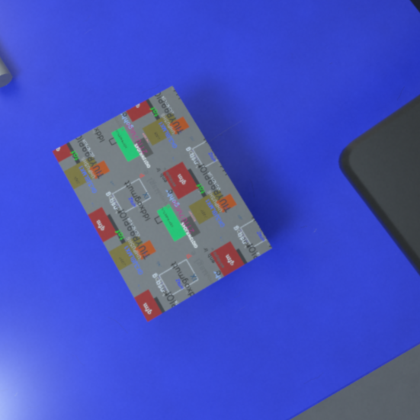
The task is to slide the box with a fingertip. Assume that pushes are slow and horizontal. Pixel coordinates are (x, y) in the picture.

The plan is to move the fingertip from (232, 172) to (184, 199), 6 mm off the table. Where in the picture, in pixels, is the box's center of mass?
(159, 206)

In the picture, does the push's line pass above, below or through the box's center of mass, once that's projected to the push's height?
Through it

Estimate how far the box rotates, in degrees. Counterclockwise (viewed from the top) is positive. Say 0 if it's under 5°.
0
